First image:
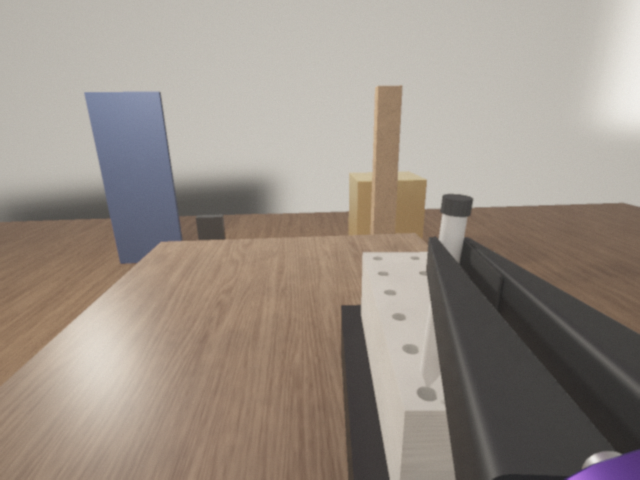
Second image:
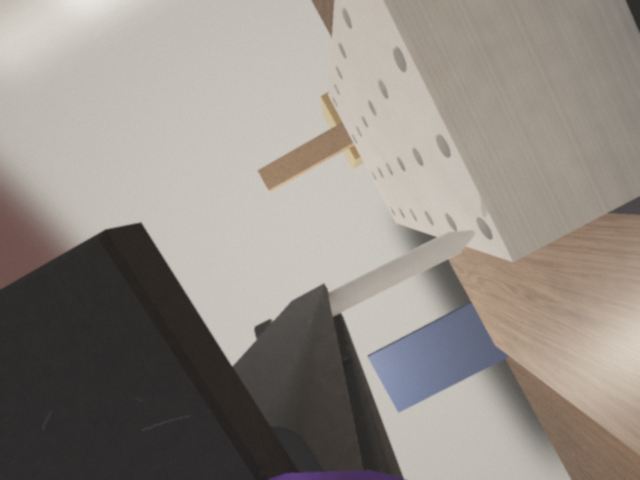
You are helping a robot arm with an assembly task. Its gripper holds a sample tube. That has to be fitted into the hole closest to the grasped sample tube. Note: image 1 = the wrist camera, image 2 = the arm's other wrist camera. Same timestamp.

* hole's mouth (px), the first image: (427, 393)
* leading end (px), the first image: (427, 385)
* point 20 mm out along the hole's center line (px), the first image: (430, 360)
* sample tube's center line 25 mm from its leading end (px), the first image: (434, 343)
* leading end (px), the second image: (473, 232)
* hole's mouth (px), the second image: (484, 228)
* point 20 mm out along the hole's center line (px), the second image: (439, 252)
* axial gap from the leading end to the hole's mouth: 4 mm
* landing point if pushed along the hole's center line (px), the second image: (482, 227)
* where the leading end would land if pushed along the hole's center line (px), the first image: (427, 392)
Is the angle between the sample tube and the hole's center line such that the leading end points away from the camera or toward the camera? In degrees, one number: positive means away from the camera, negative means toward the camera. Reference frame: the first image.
1.3
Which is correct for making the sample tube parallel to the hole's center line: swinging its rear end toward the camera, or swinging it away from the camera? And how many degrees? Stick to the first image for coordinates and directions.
1.3° away
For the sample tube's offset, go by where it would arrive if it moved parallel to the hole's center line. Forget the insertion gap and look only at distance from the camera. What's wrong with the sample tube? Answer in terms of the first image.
Too far from the camera.
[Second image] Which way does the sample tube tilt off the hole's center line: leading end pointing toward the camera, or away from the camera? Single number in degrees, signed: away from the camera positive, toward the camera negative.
2.6
